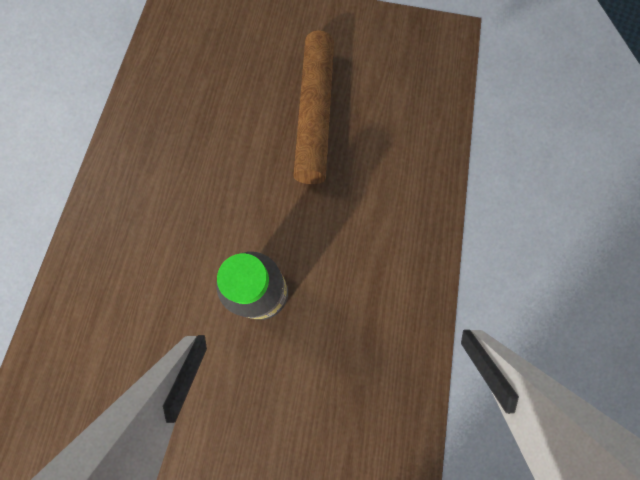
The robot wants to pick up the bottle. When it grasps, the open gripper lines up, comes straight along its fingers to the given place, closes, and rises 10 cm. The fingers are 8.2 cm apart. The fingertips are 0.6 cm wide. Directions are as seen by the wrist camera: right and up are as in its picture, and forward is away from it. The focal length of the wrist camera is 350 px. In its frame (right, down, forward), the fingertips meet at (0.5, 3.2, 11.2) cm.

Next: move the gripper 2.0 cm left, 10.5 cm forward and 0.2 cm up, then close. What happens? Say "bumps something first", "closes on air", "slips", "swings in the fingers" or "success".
bumps something first
